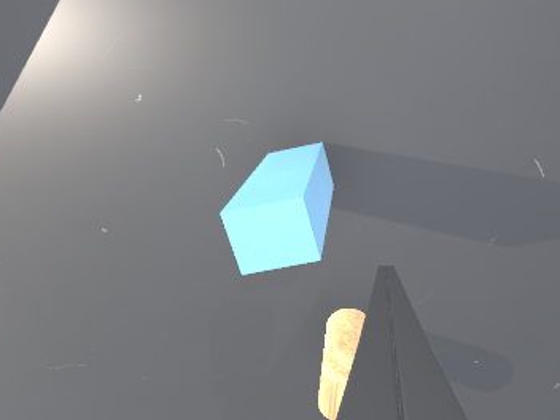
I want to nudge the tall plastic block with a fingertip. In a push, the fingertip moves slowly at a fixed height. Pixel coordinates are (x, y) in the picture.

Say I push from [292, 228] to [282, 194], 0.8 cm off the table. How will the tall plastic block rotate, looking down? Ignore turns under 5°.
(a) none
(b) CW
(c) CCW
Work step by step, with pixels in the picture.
In the picture, it goes mostly up.
The center of mass is at [289, 196]. Projected to the push's height, it's at [299, 174].
The push's line passes left of the center of mass.
Pushing up, left of the center of mass, turns it clockwise.
Answer: b
